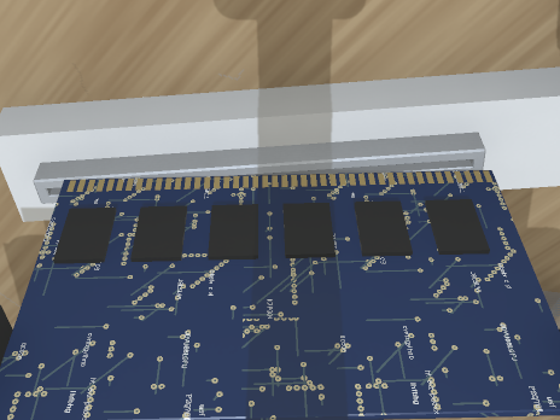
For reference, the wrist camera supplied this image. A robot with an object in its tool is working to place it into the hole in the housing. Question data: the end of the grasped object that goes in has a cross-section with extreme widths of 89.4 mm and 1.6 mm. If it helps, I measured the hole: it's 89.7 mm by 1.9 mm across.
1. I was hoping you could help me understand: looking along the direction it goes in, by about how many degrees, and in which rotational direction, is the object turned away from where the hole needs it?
3° clockwise

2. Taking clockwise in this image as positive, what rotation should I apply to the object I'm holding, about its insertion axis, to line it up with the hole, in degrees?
-3°

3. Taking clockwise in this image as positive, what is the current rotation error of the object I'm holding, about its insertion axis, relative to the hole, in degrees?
+3°

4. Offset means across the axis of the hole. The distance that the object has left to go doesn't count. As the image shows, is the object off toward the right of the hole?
Yes

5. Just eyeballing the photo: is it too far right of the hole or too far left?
It's too far right.
